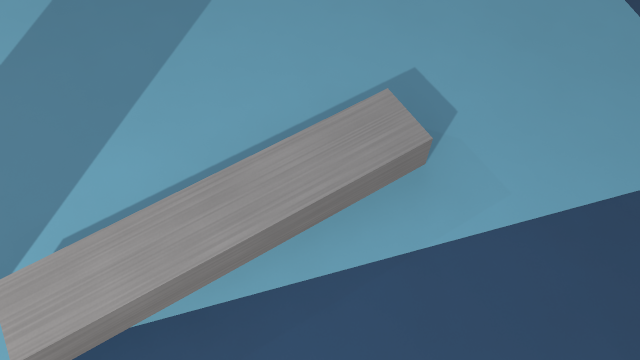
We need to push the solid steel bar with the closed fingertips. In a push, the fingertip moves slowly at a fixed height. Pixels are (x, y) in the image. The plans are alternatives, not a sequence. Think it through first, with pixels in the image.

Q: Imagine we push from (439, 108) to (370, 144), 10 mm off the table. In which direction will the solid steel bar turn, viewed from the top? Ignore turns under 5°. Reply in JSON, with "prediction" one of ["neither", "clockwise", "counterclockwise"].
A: Center of mass: (232, 217)
The line of the push goes through the center of mass.
That leaves almost no lever to turn it.
Answer: {"prediction": "neither"}

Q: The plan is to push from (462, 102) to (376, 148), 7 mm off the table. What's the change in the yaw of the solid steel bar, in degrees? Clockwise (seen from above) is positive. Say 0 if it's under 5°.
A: Center of mass: (232, 217)
Looking along the push, its line passes 1 mm left of the center of mass.
That leaves almost no lever to turn it.
Answer: 0
